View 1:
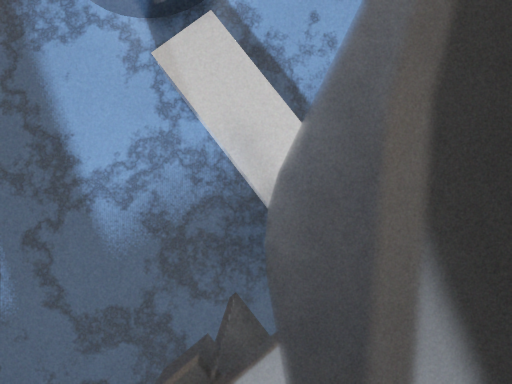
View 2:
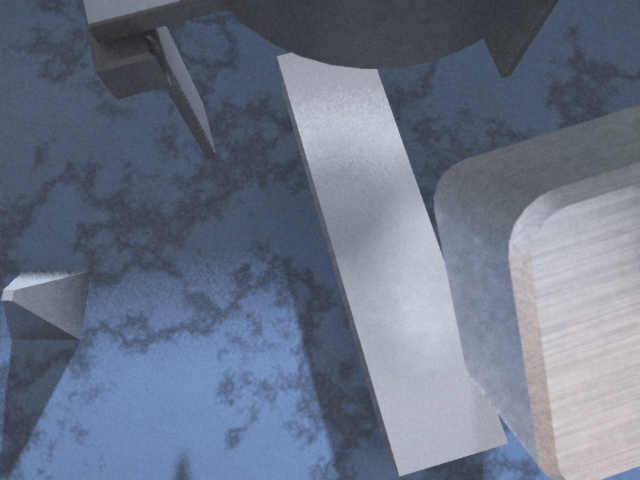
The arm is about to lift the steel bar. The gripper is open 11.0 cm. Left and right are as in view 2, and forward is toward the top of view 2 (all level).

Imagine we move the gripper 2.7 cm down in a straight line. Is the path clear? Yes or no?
Yes
